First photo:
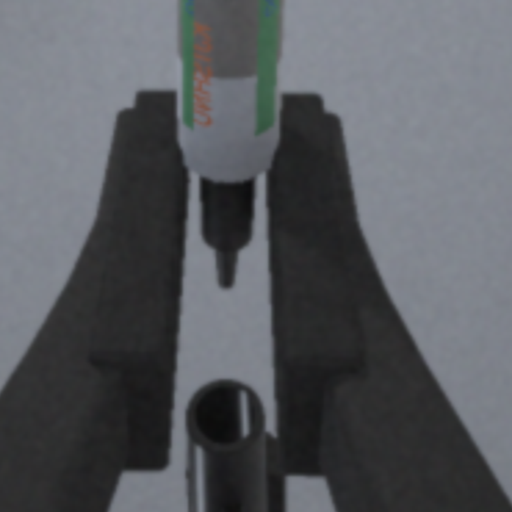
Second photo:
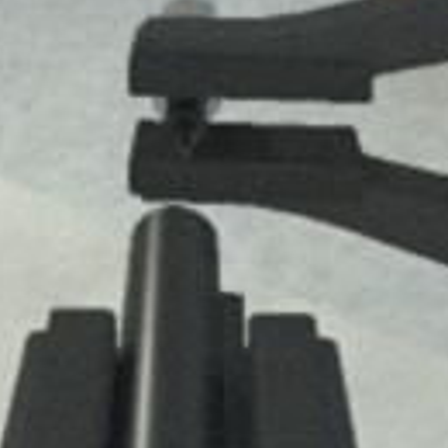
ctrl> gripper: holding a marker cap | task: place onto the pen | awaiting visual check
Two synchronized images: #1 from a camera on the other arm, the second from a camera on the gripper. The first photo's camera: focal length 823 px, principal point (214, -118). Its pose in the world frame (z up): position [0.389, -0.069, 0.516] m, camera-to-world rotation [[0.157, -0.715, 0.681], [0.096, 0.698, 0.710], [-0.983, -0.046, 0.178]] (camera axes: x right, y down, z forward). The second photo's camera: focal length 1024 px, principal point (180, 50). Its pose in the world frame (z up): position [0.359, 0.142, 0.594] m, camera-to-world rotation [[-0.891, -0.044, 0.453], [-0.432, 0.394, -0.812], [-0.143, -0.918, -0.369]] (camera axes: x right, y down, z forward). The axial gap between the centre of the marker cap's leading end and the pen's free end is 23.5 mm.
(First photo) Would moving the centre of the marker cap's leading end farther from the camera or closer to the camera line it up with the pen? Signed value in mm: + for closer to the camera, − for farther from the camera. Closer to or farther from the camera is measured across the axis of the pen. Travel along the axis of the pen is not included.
1.0
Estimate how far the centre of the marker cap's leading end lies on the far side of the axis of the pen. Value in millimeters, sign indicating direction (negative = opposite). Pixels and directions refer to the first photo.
1.0
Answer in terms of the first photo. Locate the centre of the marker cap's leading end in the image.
(225, 414)
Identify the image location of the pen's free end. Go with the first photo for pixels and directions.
(226, 282)
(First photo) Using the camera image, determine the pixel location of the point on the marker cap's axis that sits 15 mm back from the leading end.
(228, 491)
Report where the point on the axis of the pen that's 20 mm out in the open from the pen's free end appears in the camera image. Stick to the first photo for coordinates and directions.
(224, 402)
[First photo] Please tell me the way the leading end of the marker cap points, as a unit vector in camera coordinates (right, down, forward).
[-0.04, -0.93, -0.36]
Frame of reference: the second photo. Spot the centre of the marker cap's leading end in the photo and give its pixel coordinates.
(174, 242)
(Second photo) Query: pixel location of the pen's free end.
(185, 151)
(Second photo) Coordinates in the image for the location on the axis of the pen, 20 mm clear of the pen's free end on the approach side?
(183, 226)
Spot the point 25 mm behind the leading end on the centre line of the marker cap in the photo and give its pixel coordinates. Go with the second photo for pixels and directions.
(168, 394)
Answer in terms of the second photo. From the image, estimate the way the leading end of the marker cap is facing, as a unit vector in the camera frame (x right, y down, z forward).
[0.02, -0.39, 0.92]
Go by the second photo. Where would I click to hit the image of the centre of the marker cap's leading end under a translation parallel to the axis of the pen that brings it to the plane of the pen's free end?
(177, 152)
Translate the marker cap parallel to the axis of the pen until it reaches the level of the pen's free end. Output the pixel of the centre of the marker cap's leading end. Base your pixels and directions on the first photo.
(227, 275)
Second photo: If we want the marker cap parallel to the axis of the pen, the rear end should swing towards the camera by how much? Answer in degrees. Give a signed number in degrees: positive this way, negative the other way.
2.5
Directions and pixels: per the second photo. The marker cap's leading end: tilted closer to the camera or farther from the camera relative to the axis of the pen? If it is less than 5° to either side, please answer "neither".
neither
